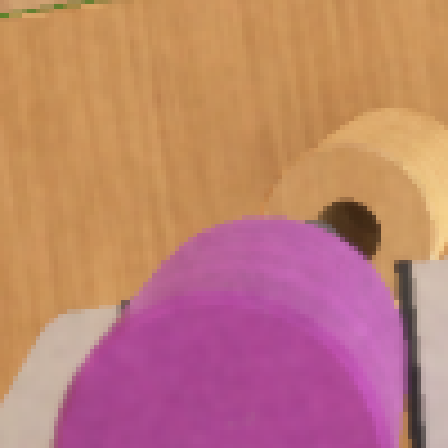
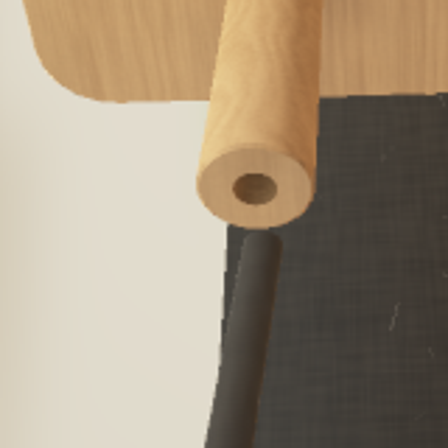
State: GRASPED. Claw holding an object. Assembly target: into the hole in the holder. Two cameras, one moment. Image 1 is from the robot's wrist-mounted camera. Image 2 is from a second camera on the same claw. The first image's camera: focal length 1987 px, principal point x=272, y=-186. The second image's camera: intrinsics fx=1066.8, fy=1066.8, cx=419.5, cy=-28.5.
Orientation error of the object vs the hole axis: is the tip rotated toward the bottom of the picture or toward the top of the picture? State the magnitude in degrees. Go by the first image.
up, 2°
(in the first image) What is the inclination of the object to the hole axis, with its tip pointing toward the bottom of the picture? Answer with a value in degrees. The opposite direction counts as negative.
-2
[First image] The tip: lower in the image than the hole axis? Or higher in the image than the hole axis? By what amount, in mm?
lower, 0.1 mm
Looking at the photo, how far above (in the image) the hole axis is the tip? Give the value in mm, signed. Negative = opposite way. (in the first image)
-0.1
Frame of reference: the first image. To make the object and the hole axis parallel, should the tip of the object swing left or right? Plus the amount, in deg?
right, 3°
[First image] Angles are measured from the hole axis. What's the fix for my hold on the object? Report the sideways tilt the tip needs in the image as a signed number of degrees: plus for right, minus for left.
3°
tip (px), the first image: x=312, y=250
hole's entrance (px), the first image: x=346, y=234
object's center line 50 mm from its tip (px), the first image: x=232, y=439
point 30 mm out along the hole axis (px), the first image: x=290, y=298
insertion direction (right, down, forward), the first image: [0.15, 0.08, 0.99]
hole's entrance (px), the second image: x=255, y=189
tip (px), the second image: x=263, y=244
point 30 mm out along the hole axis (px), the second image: x=229, y=424
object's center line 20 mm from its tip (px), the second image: x=236, y=402
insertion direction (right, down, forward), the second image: [-0.05, -0.55, 0.83]
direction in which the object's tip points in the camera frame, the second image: [0.00, -0.52, 0.86]
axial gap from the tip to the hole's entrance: 8.3 mm
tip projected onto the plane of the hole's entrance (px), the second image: x=268, y=189
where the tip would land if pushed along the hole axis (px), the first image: x=326, y=235
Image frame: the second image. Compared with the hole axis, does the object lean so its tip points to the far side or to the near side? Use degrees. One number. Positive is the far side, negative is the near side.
2
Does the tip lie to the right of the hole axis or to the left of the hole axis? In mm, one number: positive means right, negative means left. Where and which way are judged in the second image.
1.5
